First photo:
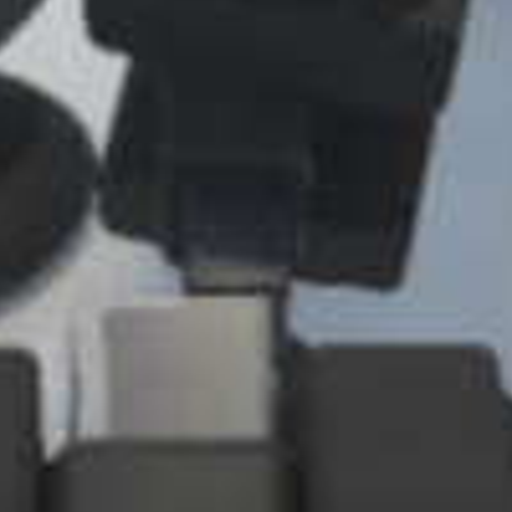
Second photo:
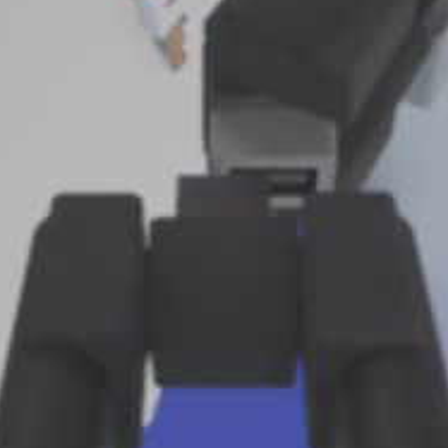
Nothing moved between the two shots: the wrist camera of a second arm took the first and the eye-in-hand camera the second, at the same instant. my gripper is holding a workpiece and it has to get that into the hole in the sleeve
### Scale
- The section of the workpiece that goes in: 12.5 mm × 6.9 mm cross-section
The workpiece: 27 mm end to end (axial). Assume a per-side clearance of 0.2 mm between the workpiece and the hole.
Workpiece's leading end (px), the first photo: [235, 324]
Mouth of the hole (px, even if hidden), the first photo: [170, 348]
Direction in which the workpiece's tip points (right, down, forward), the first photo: [0.01, 0.90, -0.44]
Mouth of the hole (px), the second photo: [272, 182]
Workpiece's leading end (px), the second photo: [222, 188]
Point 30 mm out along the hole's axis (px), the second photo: [282, 379]
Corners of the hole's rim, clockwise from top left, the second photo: [226, 166], [320, 166], [316, 197], [226, 198]
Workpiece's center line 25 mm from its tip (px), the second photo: [223, 356]
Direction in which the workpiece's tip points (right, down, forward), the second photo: [0.01, -0.71, 0.70]
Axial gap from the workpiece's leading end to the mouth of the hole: 4.2 mm
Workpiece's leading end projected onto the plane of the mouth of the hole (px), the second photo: [222, 164]
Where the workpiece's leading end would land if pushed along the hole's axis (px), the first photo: [237, 385]

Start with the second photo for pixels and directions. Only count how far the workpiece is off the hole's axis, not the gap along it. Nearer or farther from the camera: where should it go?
farther

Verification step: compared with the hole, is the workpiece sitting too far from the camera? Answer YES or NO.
NO

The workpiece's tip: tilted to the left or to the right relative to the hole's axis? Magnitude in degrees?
0.0°

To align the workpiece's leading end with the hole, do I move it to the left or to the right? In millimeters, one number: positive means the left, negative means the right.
-7.0

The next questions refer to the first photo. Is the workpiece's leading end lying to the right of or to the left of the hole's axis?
Right

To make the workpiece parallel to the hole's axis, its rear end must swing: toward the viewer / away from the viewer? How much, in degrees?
0.0°
